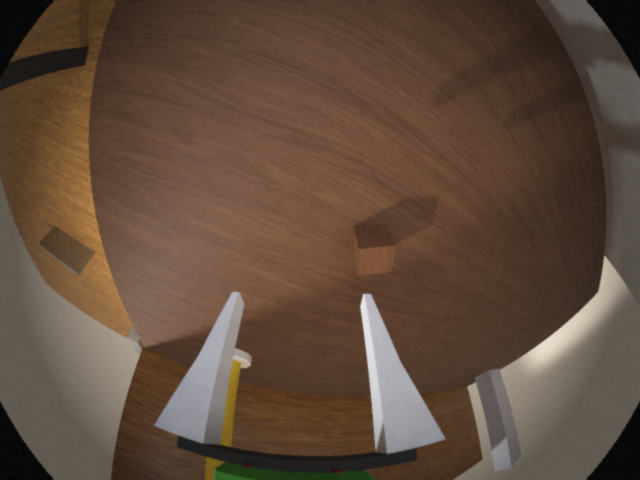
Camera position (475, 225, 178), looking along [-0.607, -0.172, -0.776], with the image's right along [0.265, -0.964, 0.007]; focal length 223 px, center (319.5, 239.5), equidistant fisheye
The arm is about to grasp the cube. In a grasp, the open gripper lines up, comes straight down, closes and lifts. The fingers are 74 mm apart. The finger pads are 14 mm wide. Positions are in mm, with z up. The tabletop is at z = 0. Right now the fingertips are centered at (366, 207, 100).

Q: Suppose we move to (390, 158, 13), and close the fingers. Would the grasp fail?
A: Yes

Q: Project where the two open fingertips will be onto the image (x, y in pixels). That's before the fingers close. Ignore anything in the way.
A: (324, 208) and (405, 209)
